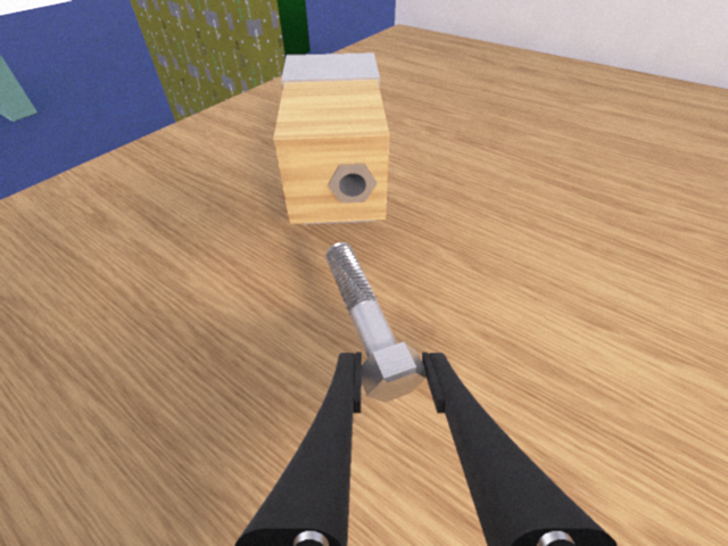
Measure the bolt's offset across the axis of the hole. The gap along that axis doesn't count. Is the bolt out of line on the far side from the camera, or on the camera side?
On the far side from the camera, 3 mm.

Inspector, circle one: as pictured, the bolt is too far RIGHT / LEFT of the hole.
Left

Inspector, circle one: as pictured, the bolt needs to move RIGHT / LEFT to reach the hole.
Right

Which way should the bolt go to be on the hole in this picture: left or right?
right

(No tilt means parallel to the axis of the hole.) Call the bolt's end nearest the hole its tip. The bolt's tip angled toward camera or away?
toward

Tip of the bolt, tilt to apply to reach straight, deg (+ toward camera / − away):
-4°

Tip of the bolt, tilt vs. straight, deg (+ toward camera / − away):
4°

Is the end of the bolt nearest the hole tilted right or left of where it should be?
left
